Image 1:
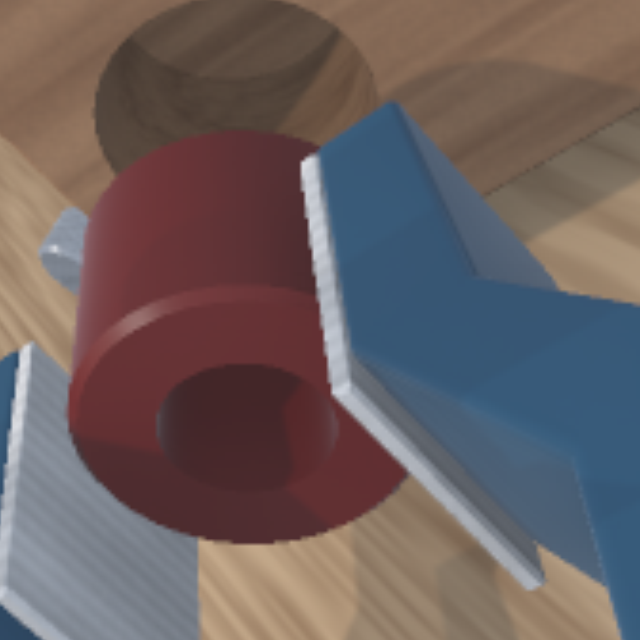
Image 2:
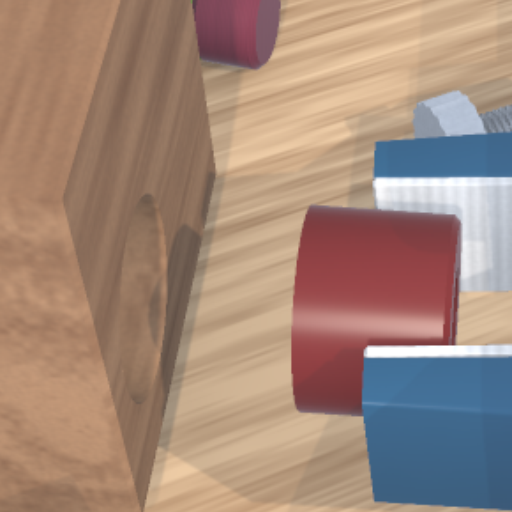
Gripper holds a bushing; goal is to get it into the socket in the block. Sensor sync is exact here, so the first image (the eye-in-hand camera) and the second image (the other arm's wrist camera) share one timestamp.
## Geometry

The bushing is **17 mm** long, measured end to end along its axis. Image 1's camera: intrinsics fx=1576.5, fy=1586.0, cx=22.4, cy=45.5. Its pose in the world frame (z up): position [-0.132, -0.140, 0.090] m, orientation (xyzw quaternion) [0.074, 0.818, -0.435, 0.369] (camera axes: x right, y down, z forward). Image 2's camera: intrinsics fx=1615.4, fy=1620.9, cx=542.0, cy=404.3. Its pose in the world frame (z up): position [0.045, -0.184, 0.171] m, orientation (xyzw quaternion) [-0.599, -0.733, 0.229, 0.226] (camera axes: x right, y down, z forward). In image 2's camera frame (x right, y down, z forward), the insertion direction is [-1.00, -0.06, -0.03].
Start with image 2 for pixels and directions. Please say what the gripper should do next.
It's lined up and straight, so guide it straight in.
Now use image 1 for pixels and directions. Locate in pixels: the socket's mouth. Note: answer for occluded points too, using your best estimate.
(235, 117)
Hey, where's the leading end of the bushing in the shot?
(241, 259)
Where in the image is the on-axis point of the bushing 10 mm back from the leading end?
(243, 353)
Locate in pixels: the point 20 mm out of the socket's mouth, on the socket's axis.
(241, 270)
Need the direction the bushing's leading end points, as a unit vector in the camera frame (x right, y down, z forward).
[0.10, -0.54, 0.83]
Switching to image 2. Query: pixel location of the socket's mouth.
(144, 299)
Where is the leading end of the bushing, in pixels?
(306, 308)
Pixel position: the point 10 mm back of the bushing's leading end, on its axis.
(392, 314)
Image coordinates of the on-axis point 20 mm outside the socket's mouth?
(317, 309)
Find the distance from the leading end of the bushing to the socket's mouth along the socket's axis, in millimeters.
18.8
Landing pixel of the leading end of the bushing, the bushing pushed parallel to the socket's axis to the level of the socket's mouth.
(144, 299)
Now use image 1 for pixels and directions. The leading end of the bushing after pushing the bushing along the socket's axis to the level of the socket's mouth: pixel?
(235, 117)
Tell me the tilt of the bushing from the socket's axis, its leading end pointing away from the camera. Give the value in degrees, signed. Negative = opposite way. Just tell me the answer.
0
